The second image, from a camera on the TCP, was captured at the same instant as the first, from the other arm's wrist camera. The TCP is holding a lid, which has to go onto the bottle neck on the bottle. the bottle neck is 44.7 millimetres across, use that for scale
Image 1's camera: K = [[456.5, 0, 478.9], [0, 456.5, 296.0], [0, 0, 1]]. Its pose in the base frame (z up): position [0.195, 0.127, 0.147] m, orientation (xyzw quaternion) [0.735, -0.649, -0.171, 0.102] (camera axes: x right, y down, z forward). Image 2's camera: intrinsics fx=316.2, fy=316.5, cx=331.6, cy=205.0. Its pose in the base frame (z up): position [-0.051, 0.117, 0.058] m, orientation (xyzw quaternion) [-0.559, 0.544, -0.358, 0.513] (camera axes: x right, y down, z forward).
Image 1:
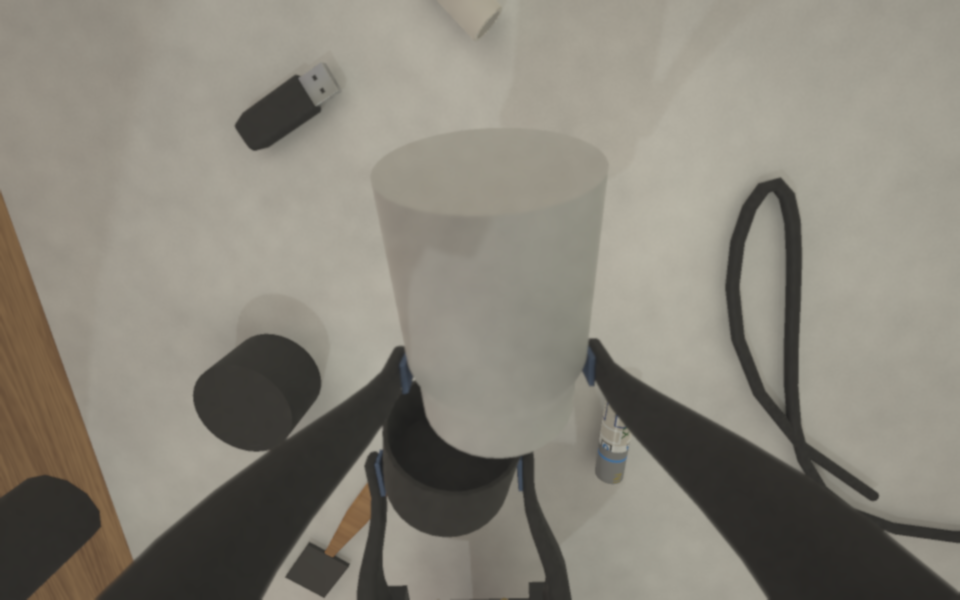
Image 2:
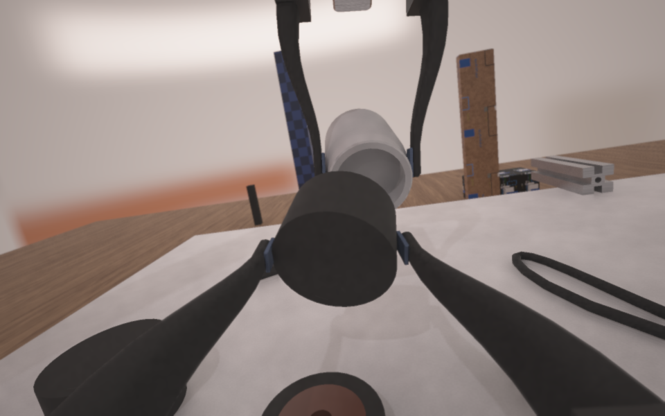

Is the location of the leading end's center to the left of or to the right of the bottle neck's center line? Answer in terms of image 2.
Left
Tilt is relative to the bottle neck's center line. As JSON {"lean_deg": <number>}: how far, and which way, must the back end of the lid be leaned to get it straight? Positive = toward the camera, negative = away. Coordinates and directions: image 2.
{"lean_deg": 3.5}
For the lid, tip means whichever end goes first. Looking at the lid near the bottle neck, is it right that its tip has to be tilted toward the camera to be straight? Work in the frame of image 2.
No
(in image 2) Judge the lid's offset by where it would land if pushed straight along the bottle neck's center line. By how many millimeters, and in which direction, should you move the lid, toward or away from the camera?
4.7 mm toward the camera
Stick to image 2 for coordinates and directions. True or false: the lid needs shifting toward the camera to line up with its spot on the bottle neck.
True
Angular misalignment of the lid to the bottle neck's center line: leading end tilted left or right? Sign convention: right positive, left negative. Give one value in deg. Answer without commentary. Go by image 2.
10.5
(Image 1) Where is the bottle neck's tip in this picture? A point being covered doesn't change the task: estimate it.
(498, 394)
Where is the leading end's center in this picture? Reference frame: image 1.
(454, 426)
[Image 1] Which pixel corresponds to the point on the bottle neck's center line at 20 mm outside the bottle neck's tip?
(500, 436)
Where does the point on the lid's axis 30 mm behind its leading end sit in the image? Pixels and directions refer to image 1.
(448, 469)
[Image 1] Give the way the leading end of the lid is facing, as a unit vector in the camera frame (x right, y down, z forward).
[0.12, -0.74, -0.66]
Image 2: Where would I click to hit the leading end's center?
(343, 217)
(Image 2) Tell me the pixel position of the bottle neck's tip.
(370, 182)
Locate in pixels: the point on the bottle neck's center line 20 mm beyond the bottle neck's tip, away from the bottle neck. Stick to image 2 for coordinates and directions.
(375, 199)
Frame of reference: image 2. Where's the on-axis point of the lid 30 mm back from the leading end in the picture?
(333, 261)
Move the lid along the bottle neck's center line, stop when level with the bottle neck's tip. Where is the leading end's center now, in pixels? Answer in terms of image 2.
(341, 196)
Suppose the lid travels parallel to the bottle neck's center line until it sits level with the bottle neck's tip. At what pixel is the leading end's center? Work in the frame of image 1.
(448, 379)
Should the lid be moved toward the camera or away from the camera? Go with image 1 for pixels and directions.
toward the camera
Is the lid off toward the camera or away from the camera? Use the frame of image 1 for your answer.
away from the camera
